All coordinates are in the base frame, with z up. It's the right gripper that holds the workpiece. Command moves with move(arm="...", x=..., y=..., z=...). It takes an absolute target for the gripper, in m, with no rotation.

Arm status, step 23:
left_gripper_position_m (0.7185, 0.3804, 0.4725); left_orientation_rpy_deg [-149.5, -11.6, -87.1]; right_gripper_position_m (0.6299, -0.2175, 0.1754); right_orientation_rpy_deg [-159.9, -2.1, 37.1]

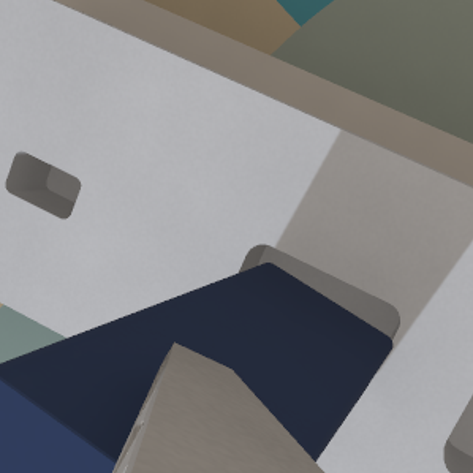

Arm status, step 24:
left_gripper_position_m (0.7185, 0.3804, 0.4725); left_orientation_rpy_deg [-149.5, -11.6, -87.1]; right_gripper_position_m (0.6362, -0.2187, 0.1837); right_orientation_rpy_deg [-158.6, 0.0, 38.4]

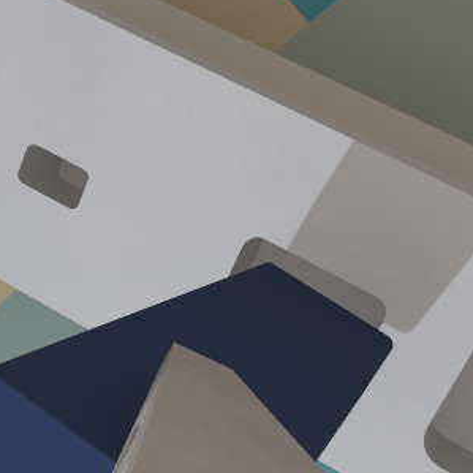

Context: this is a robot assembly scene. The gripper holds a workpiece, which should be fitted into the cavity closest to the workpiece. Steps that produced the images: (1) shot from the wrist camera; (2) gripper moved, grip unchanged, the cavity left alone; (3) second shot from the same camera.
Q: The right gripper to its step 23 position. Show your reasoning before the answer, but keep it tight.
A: Now at (0.6362, -0.2187, 0.1837)
Move by (-0.0063, 0.0012, -0.0083)
x: 0.6362 - 0.0063 = 0.6299
y: -0.2187 + 0.0012 = -0.2175
z: 0.1837 - 0.0083 = 0.1754
Final answer: move(arm="right", x=0.6299, y=-0.2175, z=0.1754)
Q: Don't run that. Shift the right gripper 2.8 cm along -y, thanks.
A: move(arm="right", x=0.6362, y=-0.2467, z=0.1837)
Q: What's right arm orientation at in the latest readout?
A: [-158.6, 0.0, 38.4]
